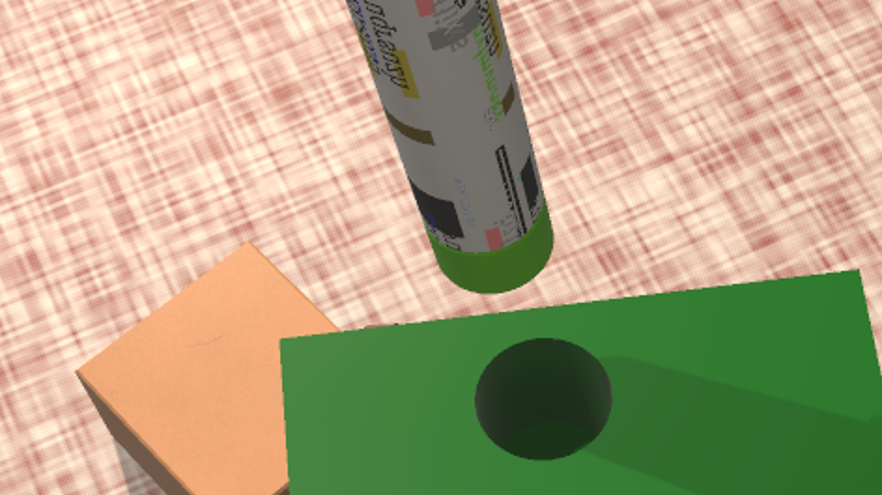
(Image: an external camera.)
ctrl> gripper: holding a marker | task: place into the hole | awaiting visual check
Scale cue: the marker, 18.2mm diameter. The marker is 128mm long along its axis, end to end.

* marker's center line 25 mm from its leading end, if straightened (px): (481, 152)

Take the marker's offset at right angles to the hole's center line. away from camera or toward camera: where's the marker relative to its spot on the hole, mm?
away from camera, 4.3 mm

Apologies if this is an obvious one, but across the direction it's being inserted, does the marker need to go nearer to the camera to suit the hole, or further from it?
nearer
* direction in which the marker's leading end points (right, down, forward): [0.07, 0.43, 0.90]
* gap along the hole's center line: 43.7 mm
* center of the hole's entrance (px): (543, 398)
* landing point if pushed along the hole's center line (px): (514, 379)
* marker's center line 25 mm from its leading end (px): (467, 151)

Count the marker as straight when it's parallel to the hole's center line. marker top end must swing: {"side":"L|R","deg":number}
{"side":"R","deg":4}
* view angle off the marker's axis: 33°

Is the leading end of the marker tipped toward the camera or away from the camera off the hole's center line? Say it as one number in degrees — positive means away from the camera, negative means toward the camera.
-1
